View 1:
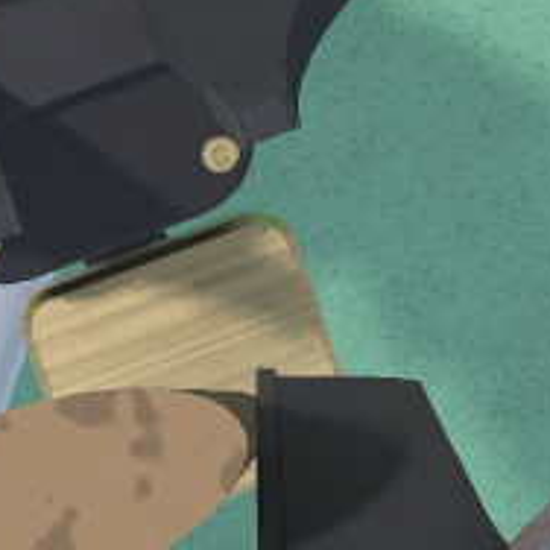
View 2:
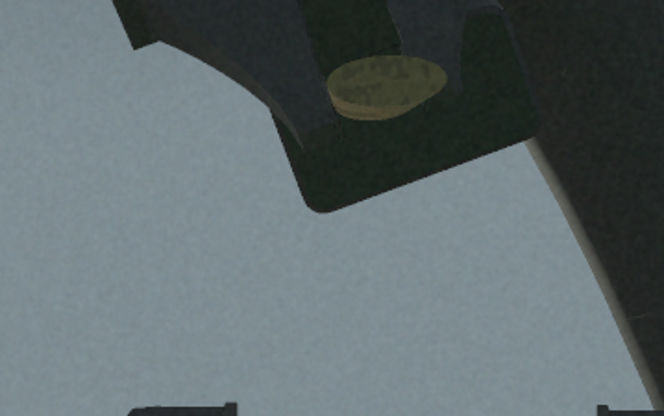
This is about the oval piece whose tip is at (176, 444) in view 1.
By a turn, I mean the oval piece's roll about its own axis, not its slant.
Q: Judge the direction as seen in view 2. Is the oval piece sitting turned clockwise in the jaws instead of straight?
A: yes
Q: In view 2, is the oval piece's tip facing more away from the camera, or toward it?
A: toward
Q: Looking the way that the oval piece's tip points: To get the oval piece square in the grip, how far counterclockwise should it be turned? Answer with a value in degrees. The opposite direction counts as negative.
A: -18
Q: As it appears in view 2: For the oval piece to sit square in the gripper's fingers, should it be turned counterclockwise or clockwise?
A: counterclockwise
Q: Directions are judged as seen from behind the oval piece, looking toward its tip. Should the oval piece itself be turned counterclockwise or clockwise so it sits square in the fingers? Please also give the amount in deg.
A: clockwise, 18 degrees
